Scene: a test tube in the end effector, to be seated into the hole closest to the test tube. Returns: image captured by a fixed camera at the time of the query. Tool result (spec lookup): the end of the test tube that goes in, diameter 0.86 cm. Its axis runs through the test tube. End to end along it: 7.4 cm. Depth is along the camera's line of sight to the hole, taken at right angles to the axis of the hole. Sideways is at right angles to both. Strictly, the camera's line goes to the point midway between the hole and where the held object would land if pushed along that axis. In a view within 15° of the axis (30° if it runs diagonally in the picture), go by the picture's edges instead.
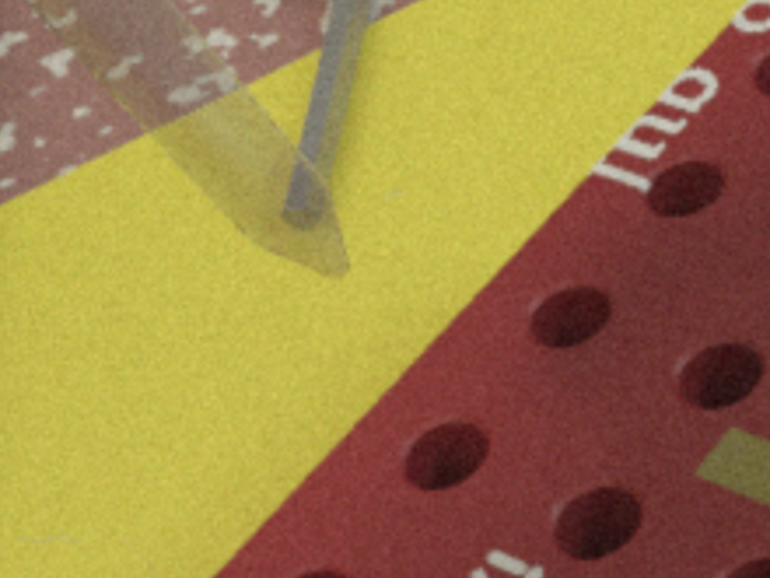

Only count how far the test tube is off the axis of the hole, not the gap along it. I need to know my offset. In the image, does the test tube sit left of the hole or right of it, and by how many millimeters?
Right of it, 2 mm

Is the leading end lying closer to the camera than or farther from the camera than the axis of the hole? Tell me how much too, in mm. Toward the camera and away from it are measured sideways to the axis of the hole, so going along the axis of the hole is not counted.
3 mm closer

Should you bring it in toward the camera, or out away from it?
Out away from it

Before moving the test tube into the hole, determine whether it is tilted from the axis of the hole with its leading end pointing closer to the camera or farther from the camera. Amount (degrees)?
6 deg closer

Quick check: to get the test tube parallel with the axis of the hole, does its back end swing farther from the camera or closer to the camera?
closer

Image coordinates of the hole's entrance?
(443, 452)

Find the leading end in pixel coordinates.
(339, 270)

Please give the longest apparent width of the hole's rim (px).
89

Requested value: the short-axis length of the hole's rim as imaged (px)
61

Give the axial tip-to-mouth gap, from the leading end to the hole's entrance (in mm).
28

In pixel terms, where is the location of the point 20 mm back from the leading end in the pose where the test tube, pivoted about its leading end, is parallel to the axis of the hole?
(228, 103)

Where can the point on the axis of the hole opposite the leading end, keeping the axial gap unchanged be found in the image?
(313, 261)

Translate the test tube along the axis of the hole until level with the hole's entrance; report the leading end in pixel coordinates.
(467, 461)
